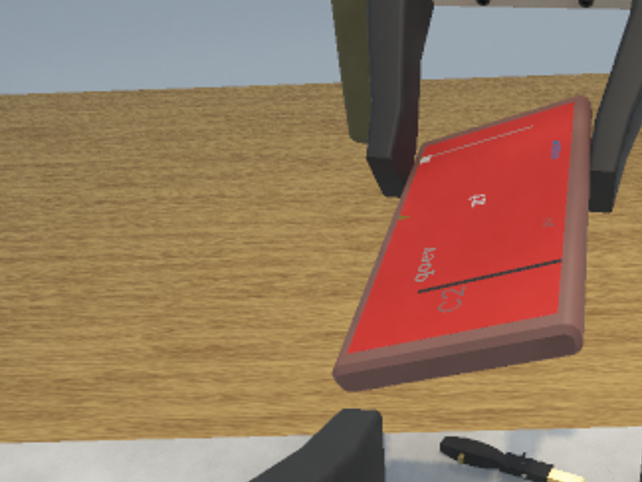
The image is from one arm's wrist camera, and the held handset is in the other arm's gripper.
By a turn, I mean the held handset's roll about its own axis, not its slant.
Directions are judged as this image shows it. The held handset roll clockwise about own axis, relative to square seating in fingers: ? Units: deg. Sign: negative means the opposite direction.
-17

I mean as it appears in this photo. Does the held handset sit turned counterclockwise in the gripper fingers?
Yes

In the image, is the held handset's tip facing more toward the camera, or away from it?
Toward
